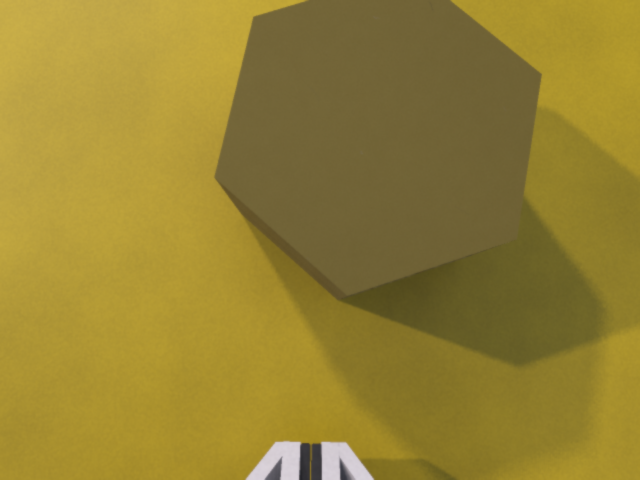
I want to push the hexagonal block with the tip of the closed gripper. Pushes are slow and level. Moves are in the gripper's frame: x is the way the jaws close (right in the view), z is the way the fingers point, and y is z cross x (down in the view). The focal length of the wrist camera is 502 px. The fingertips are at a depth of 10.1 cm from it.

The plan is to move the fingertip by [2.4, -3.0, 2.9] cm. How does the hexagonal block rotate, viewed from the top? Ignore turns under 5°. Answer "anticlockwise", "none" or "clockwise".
anticlockwise

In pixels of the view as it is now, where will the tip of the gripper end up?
[427, 249]

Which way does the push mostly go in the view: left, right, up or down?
up

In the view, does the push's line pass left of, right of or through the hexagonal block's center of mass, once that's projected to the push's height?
Right of it

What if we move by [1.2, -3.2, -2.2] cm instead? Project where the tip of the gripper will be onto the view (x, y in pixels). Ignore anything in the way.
[402, 474]
